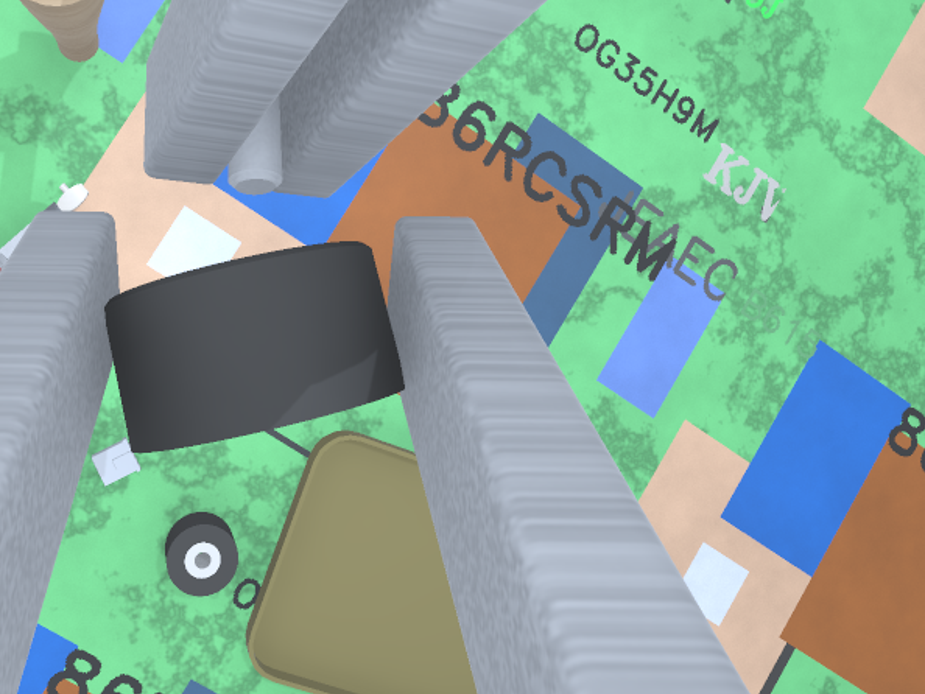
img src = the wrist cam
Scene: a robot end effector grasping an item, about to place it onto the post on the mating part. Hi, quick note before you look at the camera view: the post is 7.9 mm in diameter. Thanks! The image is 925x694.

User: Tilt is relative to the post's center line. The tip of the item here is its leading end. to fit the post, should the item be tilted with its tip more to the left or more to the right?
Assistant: right
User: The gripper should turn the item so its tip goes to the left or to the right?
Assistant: So the tip goes to the right.
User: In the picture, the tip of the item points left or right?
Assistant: left
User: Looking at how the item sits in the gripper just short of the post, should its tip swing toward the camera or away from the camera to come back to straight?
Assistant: Its tip should swing 11.4° away from the camera.
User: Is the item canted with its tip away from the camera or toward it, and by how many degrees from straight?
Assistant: Tip toward the camera, 11.4°
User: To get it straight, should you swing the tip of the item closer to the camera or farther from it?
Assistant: farther
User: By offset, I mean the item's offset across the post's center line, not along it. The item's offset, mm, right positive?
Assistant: -3 mm
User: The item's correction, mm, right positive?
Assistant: 3 mm
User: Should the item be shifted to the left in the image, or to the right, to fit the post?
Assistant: It should be shifted to the right.
